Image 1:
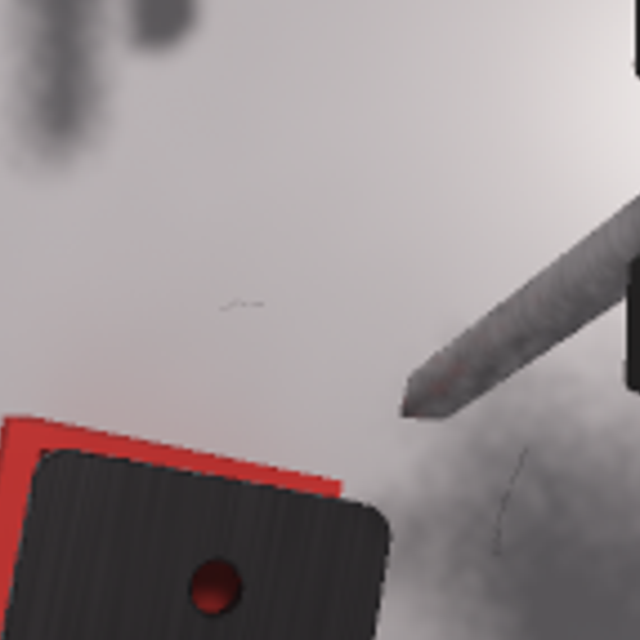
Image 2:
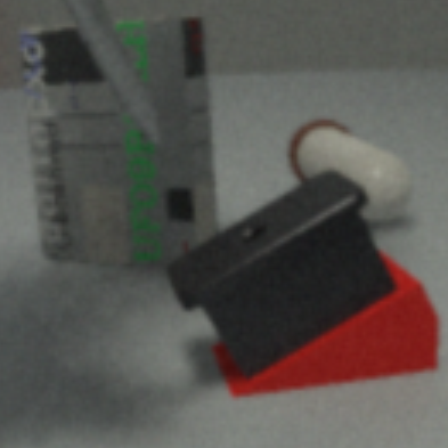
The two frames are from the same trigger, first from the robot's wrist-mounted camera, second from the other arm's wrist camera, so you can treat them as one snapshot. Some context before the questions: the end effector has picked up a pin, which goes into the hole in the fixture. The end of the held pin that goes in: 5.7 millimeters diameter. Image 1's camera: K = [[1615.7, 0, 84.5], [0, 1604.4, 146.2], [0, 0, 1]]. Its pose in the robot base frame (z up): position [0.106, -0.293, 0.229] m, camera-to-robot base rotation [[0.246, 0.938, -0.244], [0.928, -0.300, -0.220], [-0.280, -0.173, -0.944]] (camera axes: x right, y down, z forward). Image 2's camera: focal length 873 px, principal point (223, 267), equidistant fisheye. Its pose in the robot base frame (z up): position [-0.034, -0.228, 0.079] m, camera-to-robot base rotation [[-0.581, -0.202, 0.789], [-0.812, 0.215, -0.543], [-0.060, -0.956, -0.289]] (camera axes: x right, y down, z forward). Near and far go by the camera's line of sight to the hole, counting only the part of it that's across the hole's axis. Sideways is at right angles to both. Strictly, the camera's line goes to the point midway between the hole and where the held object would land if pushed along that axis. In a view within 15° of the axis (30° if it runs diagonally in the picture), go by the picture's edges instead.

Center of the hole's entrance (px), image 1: (218, 589)
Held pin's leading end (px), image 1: (403, 414)
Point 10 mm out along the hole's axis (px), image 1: (239, 604)
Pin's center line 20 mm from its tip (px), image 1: (478, 359)
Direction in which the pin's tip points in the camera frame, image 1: [-0.17, 0.41, 0.90]
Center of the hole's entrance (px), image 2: (252, 234)
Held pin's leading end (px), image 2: (159, 146)
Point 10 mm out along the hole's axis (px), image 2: (229, 195)
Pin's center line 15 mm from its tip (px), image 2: (123, 78)
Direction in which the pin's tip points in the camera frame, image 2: [0.37, 0.70, 0.61]
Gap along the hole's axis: 31 mm
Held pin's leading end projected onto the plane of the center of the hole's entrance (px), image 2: (243, 286)
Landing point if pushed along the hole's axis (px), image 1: (313, 396)
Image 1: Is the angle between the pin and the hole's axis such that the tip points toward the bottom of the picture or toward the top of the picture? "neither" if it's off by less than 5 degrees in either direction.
Down
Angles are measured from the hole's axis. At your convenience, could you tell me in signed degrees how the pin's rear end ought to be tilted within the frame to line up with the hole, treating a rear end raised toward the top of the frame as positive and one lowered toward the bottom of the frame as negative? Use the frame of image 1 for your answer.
-18°
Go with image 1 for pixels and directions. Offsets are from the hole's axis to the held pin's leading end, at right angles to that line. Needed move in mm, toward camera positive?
2 mm
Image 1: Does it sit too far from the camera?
Yes.
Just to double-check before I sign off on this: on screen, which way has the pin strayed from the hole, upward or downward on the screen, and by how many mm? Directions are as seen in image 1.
Upward, 26 mm
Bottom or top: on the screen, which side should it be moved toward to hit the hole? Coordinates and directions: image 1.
bottom
